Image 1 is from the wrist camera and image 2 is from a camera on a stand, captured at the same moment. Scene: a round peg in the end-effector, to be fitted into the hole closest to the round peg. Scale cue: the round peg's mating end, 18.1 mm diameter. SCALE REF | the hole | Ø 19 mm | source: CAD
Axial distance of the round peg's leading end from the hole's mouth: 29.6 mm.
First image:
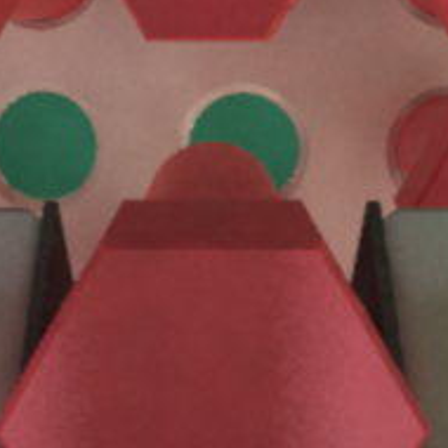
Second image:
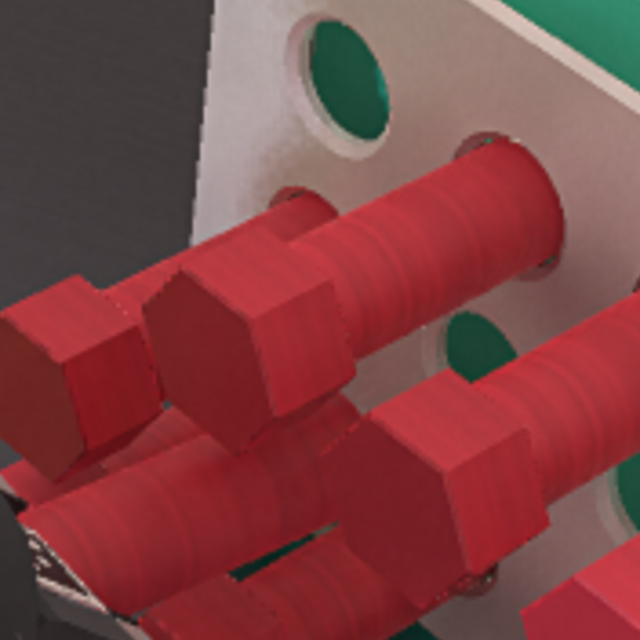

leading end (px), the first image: (212, 207)
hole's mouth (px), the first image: (242, 149)
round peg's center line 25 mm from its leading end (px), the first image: (212, 249)
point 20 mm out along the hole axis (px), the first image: (233, 168)
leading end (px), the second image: (340, 447)
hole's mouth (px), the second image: (475, 376)
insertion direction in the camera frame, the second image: [0.73, -0.39, 0.56]
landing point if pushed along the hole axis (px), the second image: (489, 364)
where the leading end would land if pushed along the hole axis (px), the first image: (230, 172)
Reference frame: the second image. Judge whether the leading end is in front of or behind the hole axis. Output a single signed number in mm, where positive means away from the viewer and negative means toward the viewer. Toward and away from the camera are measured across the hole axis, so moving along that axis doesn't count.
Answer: -4.3
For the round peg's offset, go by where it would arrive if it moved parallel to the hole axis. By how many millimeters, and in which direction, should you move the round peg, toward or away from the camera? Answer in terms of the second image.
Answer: 4.3 mm away from the camera
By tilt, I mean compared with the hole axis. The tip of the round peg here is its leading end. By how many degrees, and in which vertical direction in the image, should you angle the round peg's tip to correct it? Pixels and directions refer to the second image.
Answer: 4° up
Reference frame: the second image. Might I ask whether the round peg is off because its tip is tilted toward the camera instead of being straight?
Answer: Yes
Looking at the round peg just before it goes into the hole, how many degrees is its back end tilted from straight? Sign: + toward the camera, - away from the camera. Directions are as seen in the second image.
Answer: -4°
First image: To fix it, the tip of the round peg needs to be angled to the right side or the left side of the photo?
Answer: It needs to be angled to the right side.
